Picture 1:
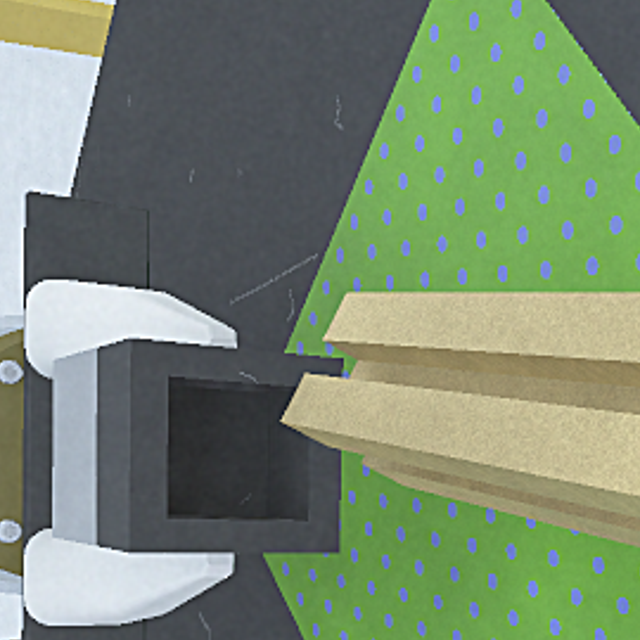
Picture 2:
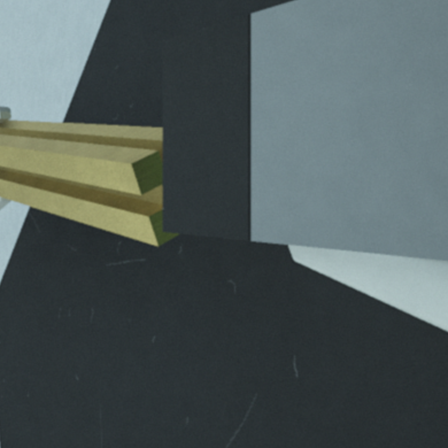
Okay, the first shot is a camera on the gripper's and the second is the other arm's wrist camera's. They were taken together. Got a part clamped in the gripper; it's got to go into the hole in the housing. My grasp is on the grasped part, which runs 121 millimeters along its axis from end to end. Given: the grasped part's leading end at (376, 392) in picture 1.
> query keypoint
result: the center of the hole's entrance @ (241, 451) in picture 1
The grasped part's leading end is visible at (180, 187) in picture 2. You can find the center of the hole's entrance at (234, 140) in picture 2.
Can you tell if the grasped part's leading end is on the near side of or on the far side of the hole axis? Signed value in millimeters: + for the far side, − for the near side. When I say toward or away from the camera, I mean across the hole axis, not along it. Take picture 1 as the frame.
10.4
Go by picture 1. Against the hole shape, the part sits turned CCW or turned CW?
CW
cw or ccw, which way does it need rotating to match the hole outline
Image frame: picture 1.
ccw
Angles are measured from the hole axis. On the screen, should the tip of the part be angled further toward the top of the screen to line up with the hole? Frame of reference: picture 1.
No
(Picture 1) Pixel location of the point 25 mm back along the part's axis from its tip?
(456, 403)
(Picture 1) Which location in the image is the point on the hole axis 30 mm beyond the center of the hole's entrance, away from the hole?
(311, 449)
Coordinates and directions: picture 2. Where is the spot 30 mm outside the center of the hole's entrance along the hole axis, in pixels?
(143, 147)
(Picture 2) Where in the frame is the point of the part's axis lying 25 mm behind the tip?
(123, 177)
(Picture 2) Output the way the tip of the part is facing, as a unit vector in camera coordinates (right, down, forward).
[0.63, 0.10, -0.77]
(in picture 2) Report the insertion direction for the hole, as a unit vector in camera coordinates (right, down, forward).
[0.64, 0.00, -0.77]
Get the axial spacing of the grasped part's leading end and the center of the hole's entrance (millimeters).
29.4 mm
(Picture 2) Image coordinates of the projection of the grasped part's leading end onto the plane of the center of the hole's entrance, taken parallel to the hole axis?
(271, 187)
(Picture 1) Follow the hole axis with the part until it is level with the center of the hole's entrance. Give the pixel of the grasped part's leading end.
(302, 399)
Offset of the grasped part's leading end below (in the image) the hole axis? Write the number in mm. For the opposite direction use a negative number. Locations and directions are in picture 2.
9.0
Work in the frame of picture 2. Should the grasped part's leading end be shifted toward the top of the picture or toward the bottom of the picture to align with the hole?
Up
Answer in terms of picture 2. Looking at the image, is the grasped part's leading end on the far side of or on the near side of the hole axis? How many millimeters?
Far side, 9.0 mm
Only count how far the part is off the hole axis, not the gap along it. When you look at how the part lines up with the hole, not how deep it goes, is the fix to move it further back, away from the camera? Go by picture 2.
No
